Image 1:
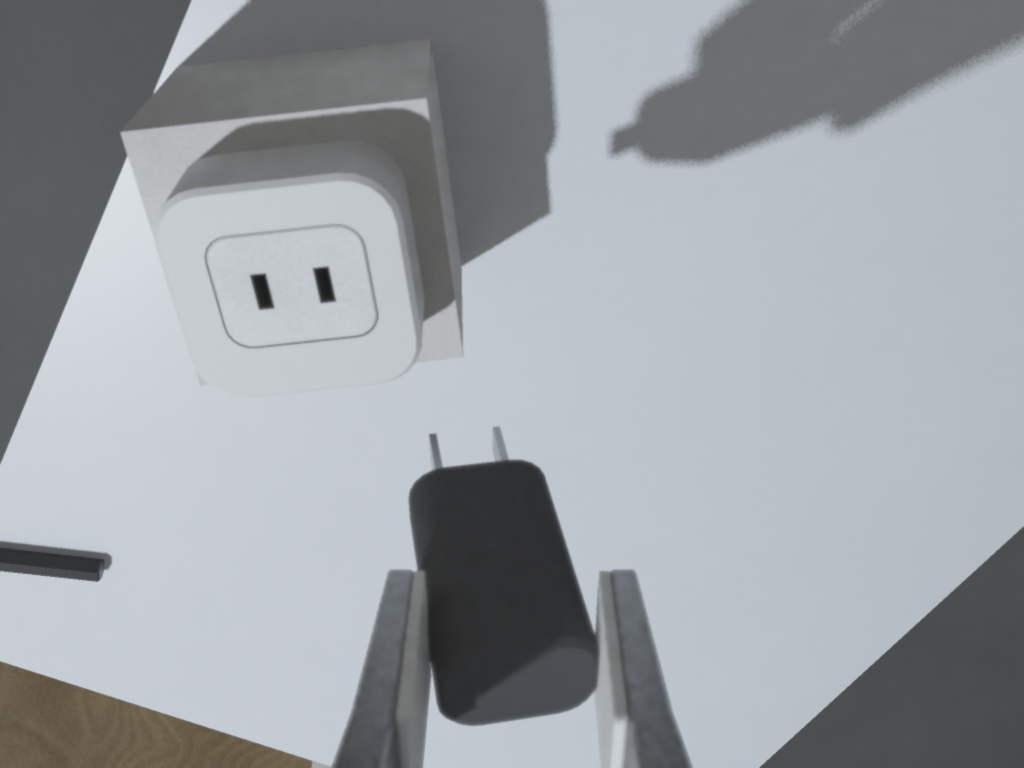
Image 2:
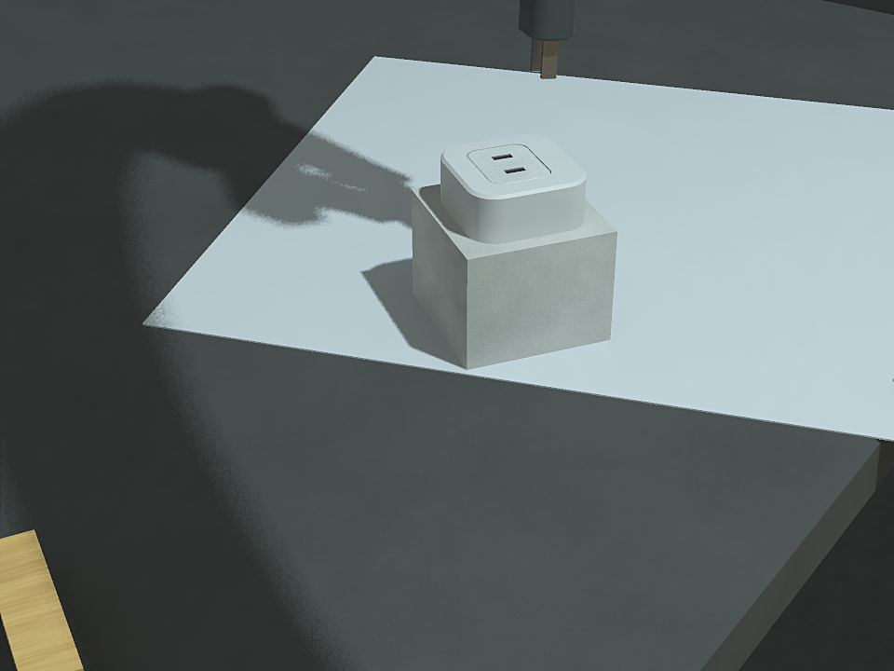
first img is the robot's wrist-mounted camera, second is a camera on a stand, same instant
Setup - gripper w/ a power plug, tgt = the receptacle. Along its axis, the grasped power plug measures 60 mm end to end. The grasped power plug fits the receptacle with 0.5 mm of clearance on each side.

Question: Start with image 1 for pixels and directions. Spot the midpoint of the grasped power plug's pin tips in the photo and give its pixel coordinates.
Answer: (464, 441)

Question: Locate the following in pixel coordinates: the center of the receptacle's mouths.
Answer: (293, 288)

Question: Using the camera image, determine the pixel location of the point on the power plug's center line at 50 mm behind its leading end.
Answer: (509, 637)

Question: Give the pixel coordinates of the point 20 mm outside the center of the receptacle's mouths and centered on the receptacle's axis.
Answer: (279, 337)

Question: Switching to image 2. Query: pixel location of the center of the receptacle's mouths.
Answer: (508, 163)

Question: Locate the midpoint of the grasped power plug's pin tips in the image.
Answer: (543, 75)

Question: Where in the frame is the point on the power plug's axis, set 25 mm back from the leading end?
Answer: (546, 12)

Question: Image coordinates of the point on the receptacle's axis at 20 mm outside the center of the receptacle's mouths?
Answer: (509, 115)

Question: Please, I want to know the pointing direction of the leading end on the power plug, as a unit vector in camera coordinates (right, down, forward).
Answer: [-0.03, 0.91, 0.41]

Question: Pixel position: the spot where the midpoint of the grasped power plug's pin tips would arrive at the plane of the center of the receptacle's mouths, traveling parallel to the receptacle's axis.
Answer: (541, 122)

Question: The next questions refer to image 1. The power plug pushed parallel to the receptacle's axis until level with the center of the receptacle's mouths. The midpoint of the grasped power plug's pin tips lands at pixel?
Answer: (463, 386)

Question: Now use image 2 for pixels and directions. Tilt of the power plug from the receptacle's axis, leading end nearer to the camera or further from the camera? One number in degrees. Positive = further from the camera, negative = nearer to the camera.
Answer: -8

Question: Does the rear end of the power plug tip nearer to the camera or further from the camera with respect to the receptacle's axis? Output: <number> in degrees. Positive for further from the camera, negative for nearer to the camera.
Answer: +8

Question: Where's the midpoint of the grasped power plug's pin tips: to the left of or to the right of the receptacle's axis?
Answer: right

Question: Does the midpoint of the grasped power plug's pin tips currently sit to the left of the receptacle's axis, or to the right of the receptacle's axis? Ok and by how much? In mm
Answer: right, 13 mm

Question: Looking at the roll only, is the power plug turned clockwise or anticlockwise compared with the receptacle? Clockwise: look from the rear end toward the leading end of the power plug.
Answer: clockwise

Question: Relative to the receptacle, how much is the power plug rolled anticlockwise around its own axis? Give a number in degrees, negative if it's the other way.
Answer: -5

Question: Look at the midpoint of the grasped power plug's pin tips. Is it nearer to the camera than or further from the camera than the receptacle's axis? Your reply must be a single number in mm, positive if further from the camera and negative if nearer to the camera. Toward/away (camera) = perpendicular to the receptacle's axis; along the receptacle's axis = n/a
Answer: +40
